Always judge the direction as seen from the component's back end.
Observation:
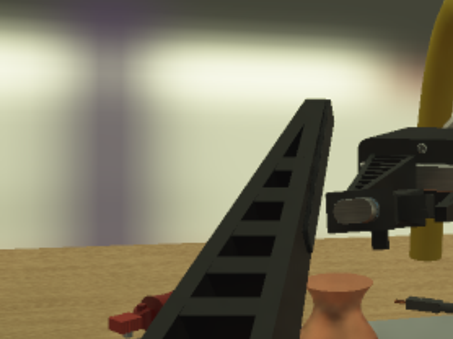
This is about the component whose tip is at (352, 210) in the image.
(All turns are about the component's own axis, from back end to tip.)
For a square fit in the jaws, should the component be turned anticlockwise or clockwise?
Anticlockwise
